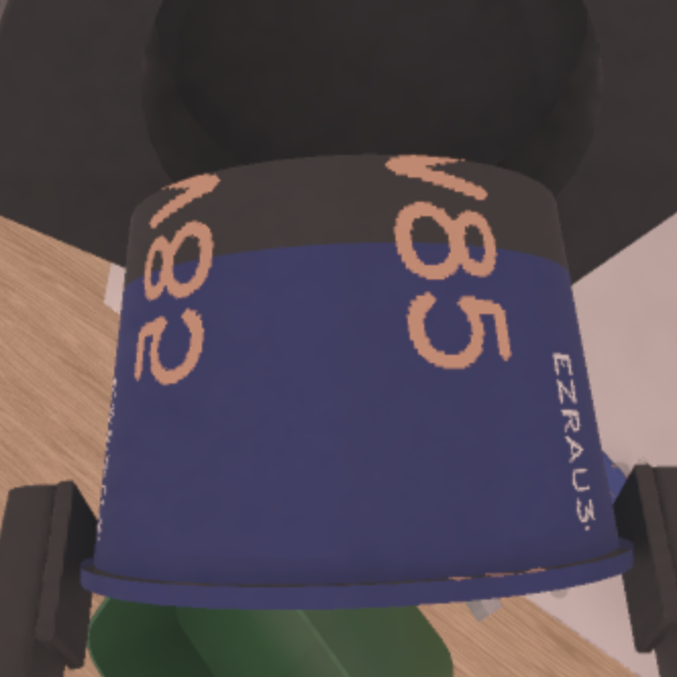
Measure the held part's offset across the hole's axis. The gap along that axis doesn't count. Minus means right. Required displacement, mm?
-3.2 mm
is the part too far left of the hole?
yes
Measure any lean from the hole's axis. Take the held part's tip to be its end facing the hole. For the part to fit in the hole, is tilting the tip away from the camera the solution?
Yes
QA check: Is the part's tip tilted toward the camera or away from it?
The tip is tilted 29° toward the camera.
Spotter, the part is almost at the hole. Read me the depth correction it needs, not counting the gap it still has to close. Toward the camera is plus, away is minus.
-3.3 mm
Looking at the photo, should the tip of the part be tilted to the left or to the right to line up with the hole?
To the right.
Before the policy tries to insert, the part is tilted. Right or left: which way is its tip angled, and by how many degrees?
Left, 3 degrees
